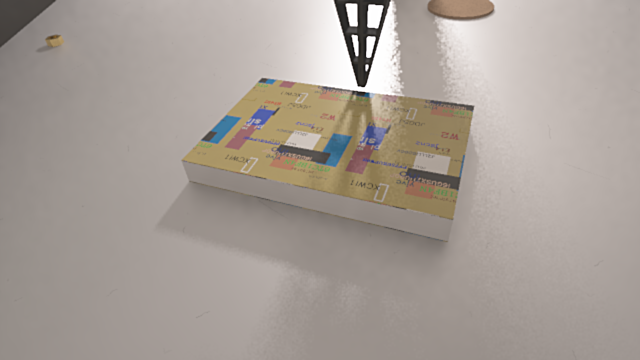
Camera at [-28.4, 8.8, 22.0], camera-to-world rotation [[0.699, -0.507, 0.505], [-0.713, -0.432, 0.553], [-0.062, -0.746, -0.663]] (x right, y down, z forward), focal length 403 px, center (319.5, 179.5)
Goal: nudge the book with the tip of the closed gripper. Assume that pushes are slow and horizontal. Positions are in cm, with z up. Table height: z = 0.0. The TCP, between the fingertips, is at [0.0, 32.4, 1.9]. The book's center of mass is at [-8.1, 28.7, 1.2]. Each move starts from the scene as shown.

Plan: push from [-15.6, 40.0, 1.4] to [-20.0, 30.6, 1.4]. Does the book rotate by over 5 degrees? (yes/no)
yes

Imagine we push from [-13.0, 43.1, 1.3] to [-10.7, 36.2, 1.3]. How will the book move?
It slides along with almost no turn.

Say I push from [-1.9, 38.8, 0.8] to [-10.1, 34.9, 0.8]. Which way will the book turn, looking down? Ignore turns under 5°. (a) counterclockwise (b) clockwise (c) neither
a

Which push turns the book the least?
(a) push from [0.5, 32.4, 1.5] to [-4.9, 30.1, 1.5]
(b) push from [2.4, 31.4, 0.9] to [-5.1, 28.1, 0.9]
(a)

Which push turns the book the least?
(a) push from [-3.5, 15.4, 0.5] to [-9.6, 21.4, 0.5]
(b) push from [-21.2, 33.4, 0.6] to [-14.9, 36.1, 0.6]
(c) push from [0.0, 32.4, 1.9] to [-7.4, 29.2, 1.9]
(c)

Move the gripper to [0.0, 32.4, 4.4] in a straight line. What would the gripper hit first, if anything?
Nothing

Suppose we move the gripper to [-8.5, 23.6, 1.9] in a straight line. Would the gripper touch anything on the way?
Yes.

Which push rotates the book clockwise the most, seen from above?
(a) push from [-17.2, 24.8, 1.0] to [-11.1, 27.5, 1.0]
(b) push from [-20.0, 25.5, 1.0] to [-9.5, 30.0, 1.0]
(b)
